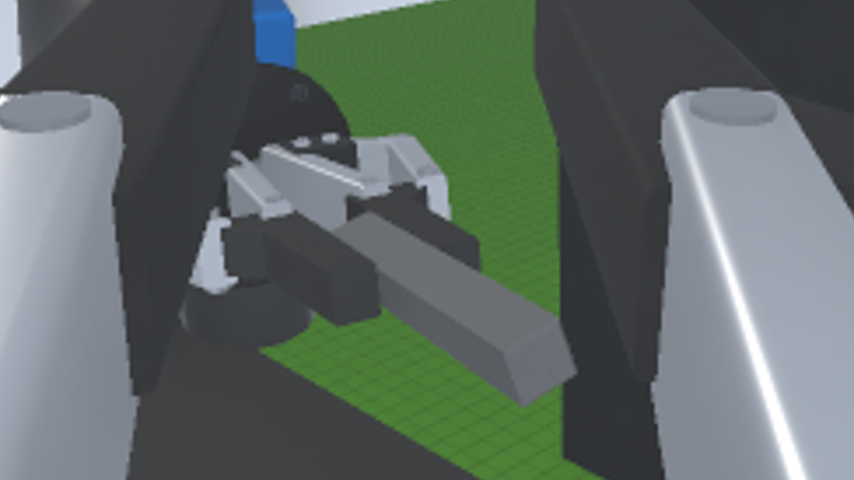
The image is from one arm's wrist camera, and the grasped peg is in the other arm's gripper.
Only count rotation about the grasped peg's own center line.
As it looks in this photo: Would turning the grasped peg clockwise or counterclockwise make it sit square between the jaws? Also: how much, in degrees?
clockwise, 16.2 degrees
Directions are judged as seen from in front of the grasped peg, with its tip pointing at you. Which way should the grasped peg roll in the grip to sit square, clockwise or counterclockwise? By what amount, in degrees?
clockwise, 16.2 degrees
